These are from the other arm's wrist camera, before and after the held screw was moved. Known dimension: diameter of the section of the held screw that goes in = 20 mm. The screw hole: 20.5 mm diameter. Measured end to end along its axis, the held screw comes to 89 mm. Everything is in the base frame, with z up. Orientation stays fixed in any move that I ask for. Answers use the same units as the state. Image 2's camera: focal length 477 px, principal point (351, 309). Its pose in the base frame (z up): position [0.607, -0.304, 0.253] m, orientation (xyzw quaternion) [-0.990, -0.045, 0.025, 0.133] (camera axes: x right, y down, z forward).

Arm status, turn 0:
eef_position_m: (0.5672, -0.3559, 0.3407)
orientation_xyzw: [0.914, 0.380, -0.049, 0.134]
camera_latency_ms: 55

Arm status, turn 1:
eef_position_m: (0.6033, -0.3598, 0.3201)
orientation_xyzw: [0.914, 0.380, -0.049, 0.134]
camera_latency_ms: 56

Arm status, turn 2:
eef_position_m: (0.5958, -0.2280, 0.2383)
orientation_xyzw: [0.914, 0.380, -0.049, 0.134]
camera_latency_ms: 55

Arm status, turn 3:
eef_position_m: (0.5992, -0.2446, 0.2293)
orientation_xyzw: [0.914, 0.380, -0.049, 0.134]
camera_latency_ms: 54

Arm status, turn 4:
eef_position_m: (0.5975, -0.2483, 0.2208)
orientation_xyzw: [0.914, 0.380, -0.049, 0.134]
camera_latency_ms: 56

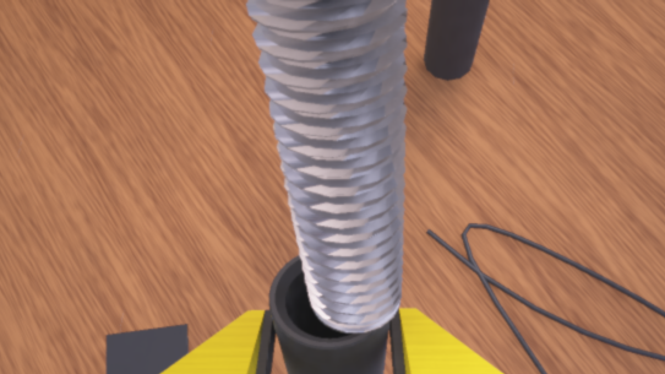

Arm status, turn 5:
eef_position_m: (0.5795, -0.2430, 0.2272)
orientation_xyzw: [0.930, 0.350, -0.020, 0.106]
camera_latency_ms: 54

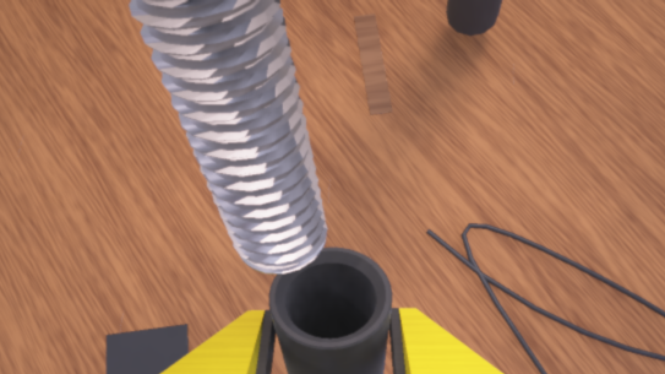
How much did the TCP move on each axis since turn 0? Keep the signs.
(0.0123, 0.1129, -0.1135)
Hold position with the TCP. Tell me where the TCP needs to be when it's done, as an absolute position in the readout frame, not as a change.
(0.5795, -0.2430, 0.2272)
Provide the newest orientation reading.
[0.930, 0.350, -0.020, 0.106]
